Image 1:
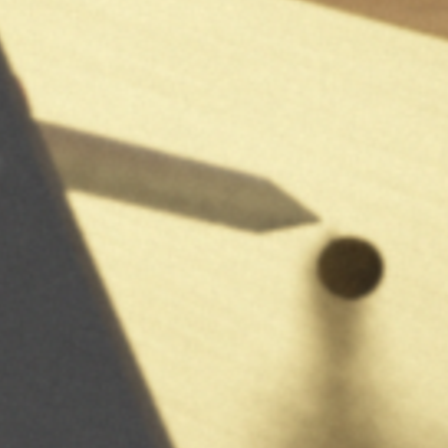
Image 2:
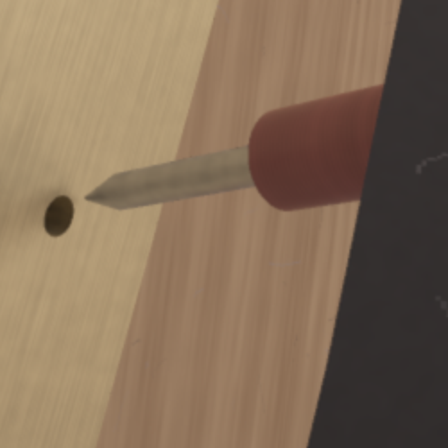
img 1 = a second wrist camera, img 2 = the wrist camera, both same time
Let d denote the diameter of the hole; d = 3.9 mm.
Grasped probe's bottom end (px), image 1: (318, 220)
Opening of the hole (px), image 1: (350, 267)
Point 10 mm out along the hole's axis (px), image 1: (283, 210)
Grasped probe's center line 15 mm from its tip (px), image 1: (133, 174)
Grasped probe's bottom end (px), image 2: (86, 197)
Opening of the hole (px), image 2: (59, 216)
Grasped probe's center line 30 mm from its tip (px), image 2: (319, 152)
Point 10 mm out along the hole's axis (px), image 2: (141, 235)
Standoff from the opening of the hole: 1.1 mm
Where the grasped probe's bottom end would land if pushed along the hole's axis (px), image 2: (78, 196)
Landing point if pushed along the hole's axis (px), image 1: (325, 226)
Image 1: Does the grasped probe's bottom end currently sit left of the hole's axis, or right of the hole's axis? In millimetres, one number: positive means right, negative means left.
-0.6
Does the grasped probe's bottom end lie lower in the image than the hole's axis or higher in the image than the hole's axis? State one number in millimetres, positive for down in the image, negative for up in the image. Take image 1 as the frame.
-2.7
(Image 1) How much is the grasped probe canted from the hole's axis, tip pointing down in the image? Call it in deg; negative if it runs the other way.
-3
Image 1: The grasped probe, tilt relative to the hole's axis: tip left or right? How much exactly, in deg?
Right, 20°
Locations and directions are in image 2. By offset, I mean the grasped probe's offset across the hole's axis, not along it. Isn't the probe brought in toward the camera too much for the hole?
No
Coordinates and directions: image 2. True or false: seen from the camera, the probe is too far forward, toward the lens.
False
